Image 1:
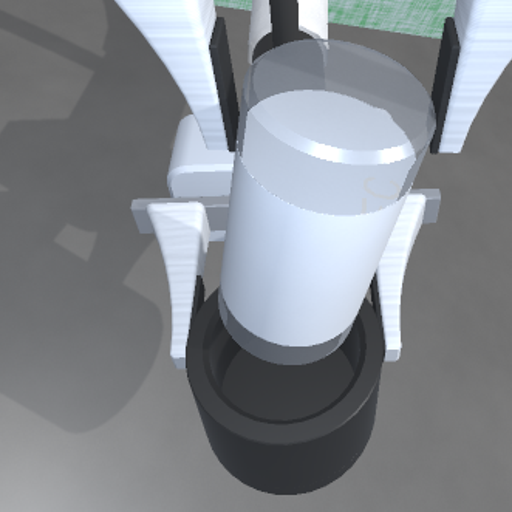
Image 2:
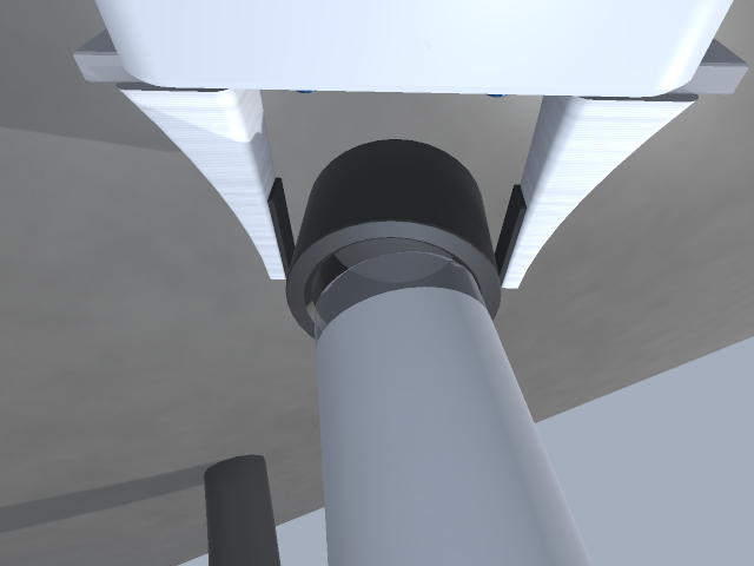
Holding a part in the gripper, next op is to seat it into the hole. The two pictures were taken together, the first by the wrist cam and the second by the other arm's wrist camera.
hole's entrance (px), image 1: (284,340)
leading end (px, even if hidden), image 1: (286,302)
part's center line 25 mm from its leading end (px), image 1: (298,257)
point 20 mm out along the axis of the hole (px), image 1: (281,306)
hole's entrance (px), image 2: (392,305)
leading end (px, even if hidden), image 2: (395,307)
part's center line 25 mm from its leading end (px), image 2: (413,386)
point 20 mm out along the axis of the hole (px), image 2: (390,359)
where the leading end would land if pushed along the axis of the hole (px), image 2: (396,285)
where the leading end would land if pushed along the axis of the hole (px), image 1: (287,316)
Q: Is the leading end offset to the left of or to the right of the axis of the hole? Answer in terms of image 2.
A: right
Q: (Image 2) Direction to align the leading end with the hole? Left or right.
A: left
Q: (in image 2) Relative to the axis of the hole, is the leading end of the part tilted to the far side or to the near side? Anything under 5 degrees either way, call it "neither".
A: neither
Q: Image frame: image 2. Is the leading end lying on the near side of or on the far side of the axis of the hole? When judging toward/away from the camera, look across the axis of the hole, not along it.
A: near side
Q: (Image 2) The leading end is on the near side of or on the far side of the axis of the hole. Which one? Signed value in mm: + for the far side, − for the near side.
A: -8.9
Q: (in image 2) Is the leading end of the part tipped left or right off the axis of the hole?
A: left
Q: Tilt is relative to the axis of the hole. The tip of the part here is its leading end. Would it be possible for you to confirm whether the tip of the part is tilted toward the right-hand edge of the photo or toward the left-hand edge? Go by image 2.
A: It is tilted toward the left-hand edge.
